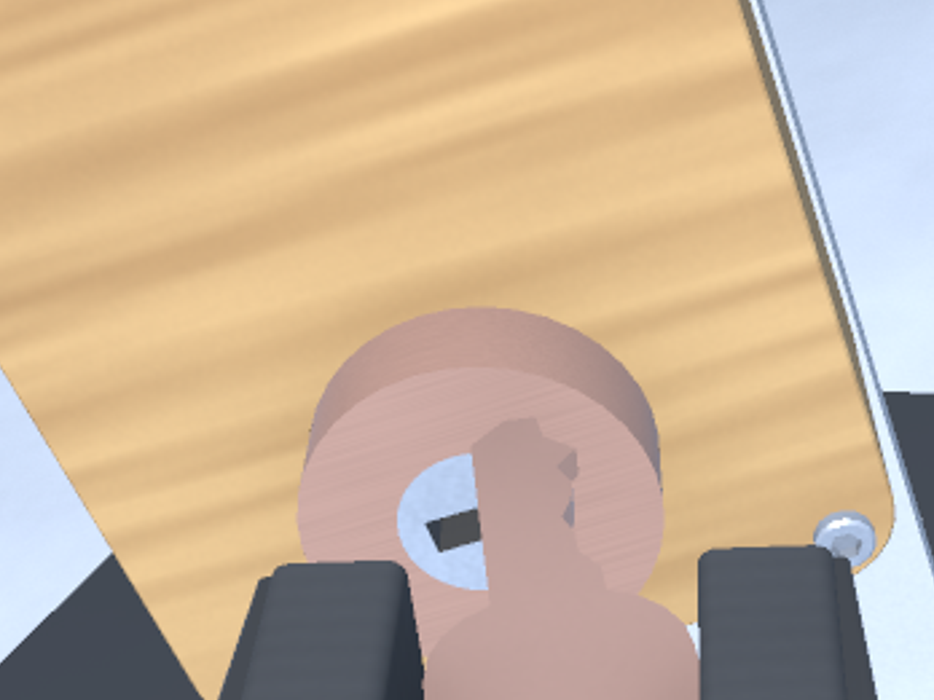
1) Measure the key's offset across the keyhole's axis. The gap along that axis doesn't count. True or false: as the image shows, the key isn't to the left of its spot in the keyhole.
True
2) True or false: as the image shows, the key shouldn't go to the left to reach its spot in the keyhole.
False
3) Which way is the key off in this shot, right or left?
It's off to the right.
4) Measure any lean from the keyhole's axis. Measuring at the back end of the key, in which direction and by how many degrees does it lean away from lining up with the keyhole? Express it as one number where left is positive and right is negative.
-6°
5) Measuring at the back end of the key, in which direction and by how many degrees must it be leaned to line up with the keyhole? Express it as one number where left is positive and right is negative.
+6°
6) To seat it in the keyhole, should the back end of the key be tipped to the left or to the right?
left
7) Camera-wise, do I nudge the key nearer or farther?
farther
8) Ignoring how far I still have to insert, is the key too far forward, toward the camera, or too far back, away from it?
It's too far forward.
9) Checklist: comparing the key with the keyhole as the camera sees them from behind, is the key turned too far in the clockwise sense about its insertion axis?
Yes
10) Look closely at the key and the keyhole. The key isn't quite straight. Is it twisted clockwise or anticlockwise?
clockwise
